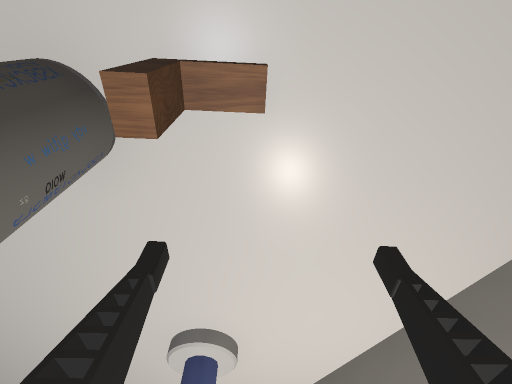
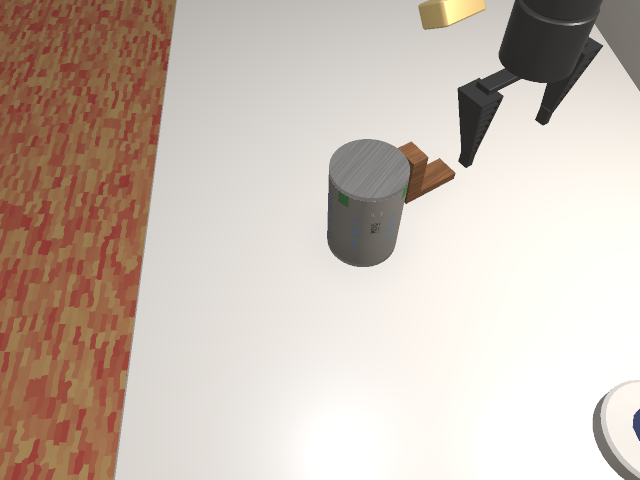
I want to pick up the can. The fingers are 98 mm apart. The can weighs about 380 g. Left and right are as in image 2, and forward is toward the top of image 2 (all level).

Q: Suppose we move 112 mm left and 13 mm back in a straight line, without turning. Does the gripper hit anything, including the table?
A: Yes.
